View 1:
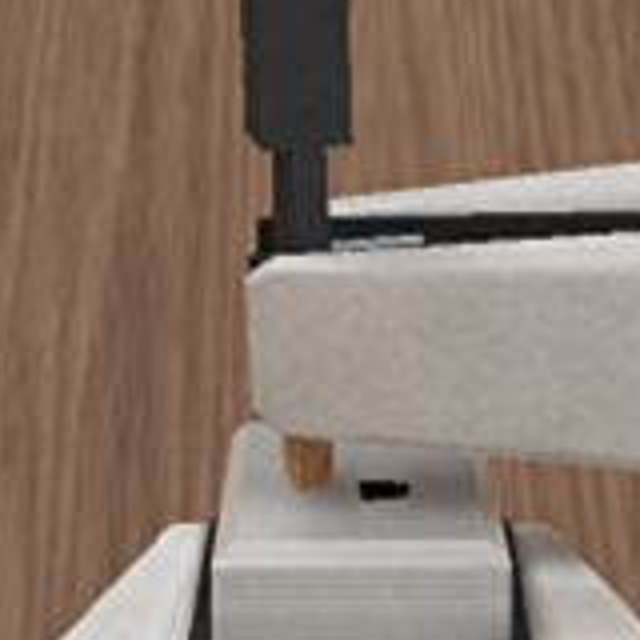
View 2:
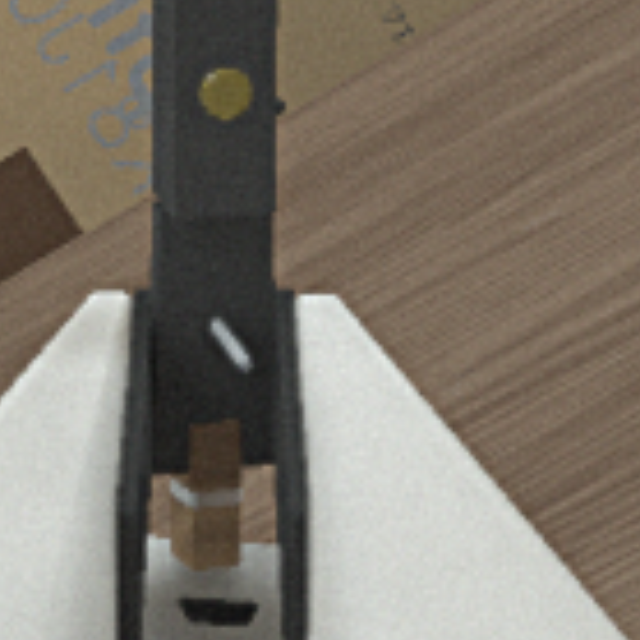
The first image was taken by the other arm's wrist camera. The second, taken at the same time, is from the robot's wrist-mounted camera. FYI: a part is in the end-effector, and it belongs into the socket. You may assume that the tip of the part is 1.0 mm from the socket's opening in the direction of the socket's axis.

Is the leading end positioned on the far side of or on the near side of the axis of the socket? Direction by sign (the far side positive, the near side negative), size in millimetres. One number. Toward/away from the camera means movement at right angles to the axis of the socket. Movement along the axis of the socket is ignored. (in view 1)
0
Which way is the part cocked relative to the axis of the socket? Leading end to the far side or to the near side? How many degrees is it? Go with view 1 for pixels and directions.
Far side, 5°
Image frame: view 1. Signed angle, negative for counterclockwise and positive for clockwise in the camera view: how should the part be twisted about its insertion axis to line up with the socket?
13°
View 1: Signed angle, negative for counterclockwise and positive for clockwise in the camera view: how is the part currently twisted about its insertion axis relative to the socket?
-13°
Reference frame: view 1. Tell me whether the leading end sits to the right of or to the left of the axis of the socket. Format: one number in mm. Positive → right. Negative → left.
-5
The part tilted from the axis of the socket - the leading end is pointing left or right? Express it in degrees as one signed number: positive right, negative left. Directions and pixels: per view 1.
1
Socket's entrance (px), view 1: (384, 490)
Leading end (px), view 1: (310, 477)
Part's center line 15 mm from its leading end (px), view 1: (302, 256)
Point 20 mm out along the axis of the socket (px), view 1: (385, 187)
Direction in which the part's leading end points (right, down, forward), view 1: [0.03, 0.95, 0.30]
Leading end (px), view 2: (210, 559)
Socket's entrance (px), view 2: (218, 612)
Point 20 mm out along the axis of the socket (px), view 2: (249, 293)
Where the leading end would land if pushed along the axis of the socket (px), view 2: (209, 574)
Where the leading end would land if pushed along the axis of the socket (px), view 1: (310, 492)
